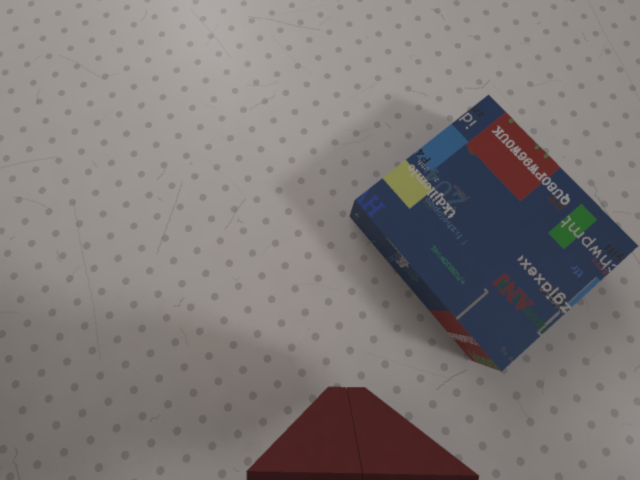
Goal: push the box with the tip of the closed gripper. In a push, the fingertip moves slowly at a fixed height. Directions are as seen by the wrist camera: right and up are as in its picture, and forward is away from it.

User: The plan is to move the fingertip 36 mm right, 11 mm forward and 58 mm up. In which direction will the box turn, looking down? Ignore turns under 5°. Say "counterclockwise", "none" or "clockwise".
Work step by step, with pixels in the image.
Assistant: The push goes from [345, 403] to [436, 239].
In the image, it goes mostly up.
The center of mass is at [480, 229].
The push's line passes left of the center of mass.
Pushing up, left of the center of mass, turns it clockwise.
Answer: clockwise

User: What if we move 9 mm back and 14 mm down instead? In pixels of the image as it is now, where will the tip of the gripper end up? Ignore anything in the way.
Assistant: [347, 458]

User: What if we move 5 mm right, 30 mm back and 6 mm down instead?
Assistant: [372, 477]

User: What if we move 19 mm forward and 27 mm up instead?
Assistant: [342, 316]

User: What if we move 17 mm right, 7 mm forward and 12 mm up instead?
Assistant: [391, 362]

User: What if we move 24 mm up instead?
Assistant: [345, 335]

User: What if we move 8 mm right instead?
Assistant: [368, 403]
